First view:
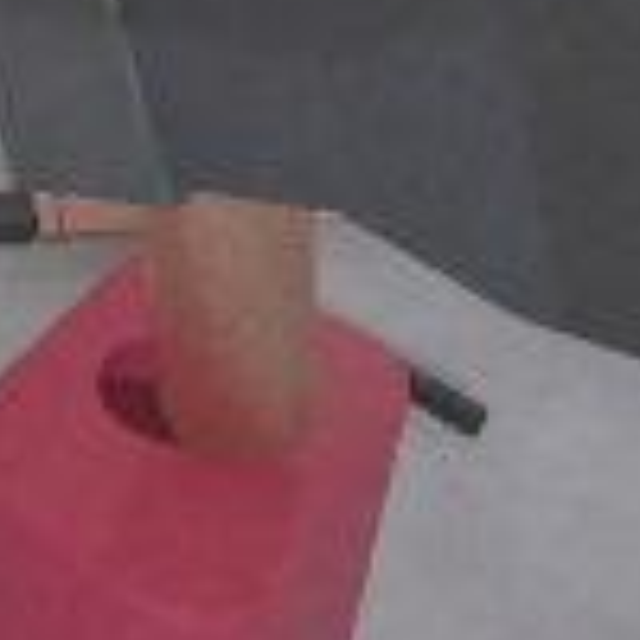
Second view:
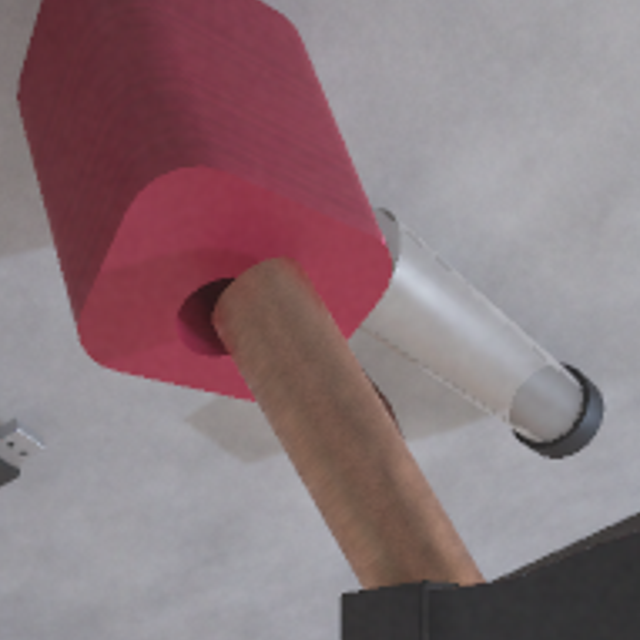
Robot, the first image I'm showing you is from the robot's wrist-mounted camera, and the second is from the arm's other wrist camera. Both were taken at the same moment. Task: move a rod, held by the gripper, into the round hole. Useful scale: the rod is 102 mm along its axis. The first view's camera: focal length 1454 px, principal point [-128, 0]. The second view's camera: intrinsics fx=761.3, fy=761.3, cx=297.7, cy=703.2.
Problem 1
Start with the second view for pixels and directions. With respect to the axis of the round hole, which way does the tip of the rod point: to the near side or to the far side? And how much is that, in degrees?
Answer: 12° to the near side

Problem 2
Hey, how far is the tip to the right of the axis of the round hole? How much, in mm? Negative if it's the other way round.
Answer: 6.7

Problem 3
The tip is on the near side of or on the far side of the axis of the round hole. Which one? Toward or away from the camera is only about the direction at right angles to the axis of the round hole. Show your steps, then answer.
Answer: The second view: tip at [258, 299], round hole at [224, 319]
The first view: tip at [238, 400], round hole at [170, 387]
Let g be the gap along the axis, d the offset away from the second view's camera, and s the offset to the right in the second view
s ≈ 6.7 mm
In the second view it looks -1.1 mm out along the axis: 0.74 g + 0.67 d - 0.02 s = -1.1
In the first view it looks 7.9 mm across the axis (right is positive): -0.95 d + 0.32 s = 7.9
Solving: g = 4.2 mm, d = -6.1 mm
So: Near side
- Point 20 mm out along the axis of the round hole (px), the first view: [185, 264]
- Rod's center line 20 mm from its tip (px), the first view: [231, 303]
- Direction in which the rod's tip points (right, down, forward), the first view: [0.20, 0.71, 0.67]
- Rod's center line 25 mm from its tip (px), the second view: [331, 424]
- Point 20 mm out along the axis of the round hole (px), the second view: [254, 411]
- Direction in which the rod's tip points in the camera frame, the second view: [-0.48, -0.87, 0.08]
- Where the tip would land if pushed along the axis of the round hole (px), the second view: [252, 279]
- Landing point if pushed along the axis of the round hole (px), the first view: [234, 426]

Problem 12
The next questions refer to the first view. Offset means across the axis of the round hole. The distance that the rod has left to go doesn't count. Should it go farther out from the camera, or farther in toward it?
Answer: Farther out from the camera, 4.1 mm.

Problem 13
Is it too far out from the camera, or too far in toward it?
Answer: Too far in toward the camera, 4.1 mm.

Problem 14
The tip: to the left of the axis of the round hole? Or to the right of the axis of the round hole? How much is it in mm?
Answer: 8.0 mm right

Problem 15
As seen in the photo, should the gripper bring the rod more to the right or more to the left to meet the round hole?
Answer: It should bring it more to the left.
